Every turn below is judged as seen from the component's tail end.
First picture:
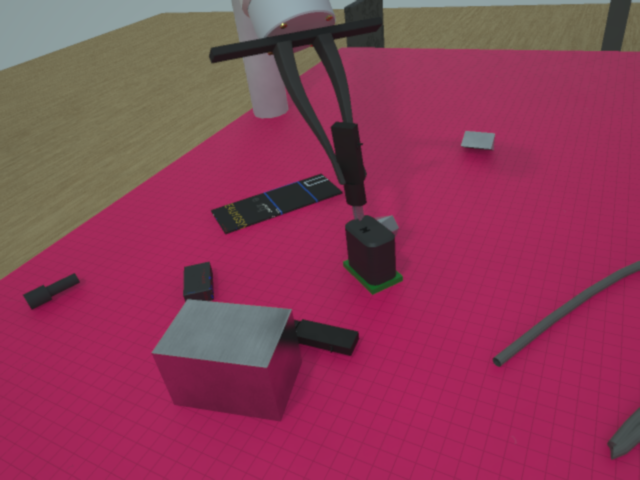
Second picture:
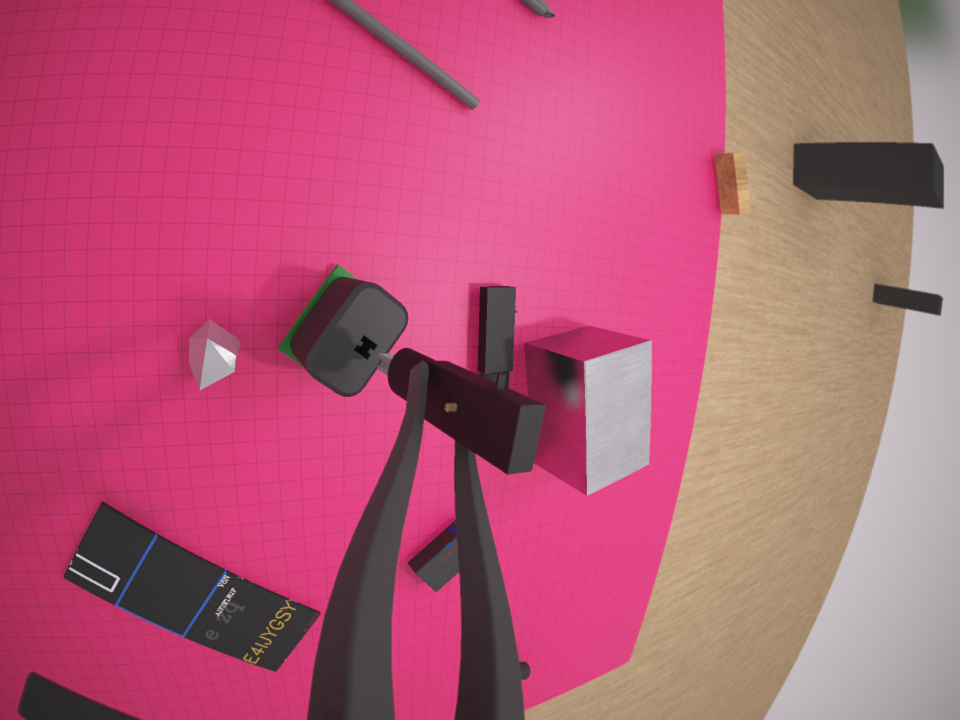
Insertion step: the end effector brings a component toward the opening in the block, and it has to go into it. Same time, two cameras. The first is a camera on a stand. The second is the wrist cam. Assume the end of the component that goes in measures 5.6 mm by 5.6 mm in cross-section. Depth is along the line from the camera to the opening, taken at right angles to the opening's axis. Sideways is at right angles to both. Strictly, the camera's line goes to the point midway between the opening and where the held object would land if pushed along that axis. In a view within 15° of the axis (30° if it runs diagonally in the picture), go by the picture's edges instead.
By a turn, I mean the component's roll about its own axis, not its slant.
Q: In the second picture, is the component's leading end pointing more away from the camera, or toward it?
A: away
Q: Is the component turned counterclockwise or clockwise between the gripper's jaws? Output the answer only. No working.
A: counterclockwise
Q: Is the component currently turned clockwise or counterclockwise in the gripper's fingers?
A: counterclockwise
